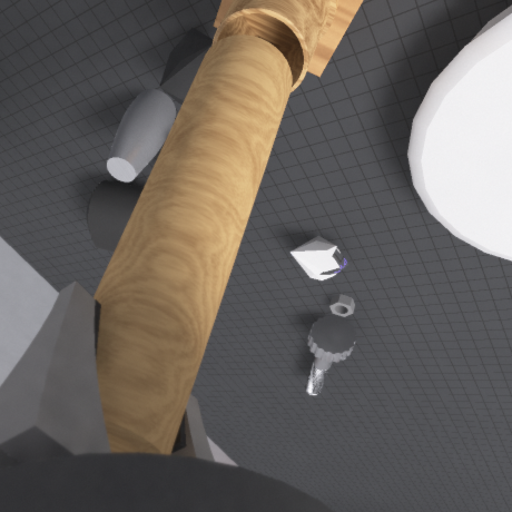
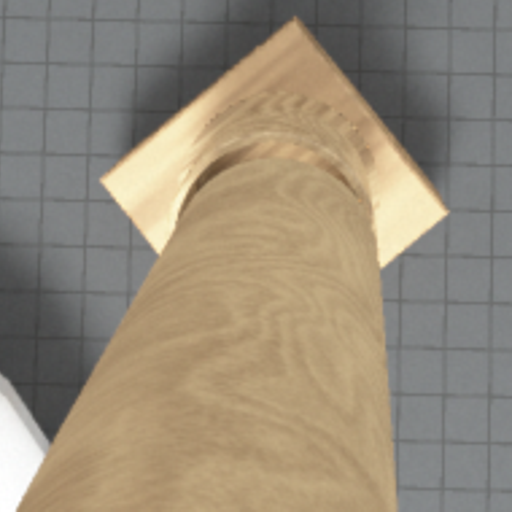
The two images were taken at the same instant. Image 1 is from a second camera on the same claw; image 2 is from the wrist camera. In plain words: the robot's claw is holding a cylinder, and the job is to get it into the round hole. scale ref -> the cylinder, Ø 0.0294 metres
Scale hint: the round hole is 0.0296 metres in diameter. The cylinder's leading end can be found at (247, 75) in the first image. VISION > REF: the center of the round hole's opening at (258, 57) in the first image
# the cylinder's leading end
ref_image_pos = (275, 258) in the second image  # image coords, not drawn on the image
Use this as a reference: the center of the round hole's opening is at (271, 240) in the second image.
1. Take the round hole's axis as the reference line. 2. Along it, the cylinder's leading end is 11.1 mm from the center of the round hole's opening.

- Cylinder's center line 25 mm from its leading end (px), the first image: (226, 127)
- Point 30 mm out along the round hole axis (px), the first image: (231, 116)
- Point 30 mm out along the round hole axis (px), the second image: (260, 298)
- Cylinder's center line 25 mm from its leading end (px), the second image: (262, 319)
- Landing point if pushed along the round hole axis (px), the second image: (278, 239)
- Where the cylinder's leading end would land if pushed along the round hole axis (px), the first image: (256, 54)

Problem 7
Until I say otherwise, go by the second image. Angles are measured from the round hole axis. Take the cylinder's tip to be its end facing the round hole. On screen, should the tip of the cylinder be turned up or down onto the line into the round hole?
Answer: down

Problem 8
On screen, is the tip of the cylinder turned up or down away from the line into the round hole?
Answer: up

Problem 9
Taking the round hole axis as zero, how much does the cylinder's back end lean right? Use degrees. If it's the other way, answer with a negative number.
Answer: -1
